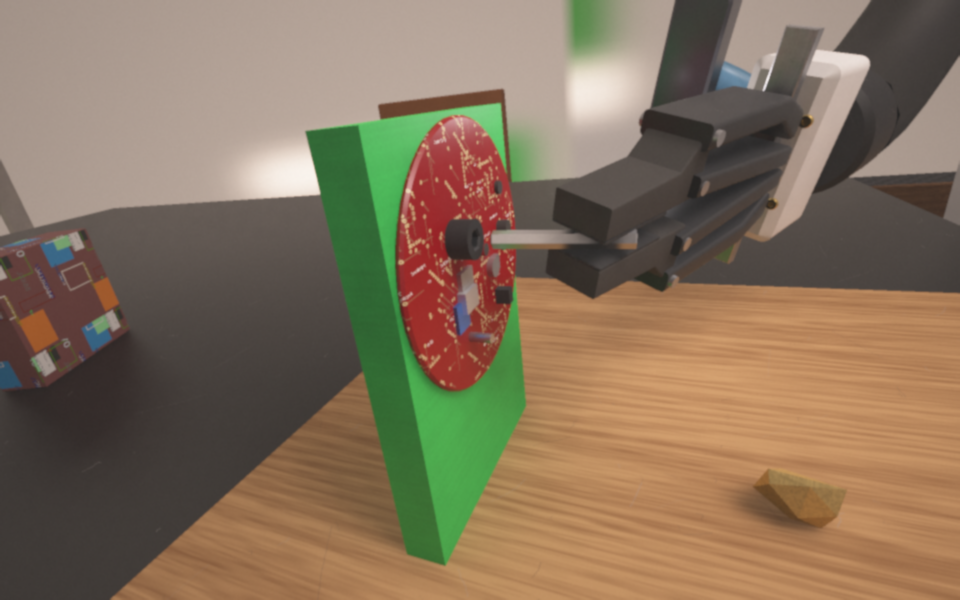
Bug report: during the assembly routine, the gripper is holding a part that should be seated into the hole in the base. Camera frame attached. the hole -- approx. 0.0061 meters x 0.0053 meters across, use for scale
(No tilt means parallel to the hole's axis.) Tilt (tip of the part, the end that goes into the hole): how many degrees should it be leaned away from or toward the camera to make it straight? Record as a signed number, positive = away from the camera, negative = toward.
9°
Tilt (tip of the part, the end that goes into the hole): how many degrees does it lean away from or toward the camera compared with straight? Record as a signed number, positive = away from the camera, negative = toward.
-9°
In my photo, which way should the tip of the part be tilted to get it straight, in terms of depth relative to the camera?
Away from the camera
